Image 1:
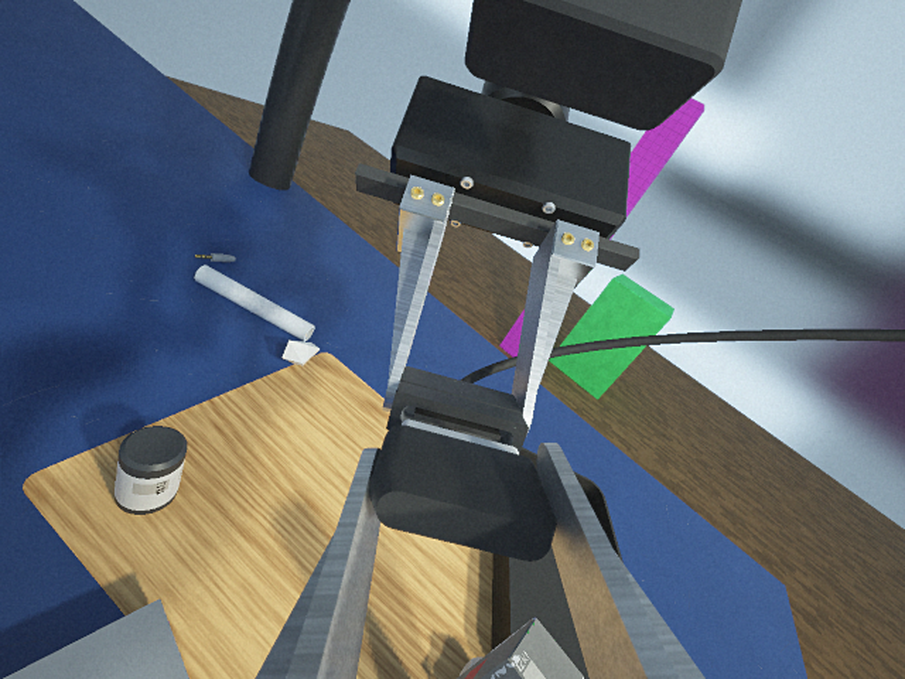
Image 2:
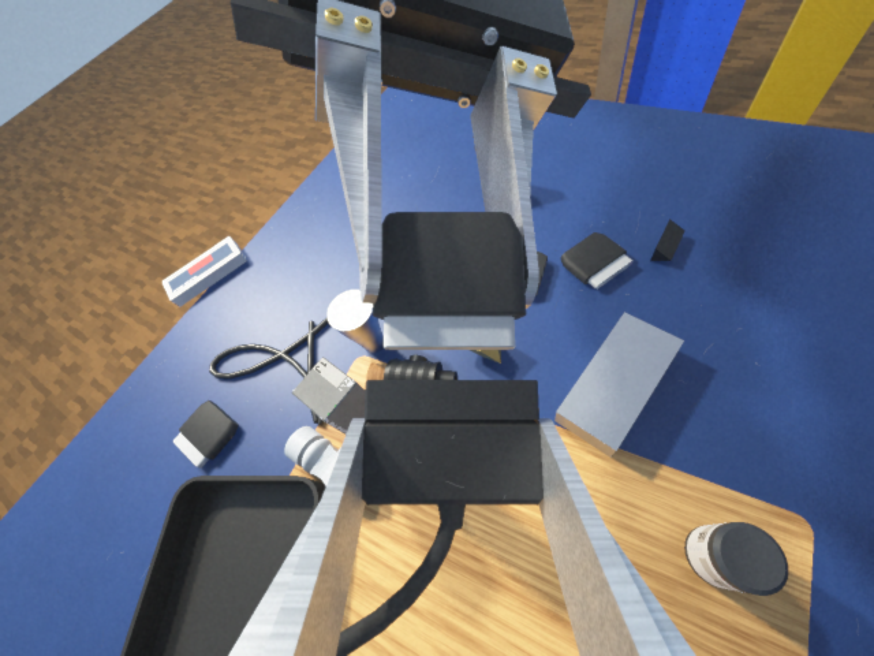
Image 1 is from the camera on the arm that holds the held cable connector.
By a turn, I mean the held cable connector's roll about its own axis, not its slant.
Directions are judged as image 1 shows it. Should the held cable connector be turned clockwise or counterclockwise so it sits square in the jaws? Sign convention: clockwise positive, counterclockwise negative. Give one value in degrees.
-17
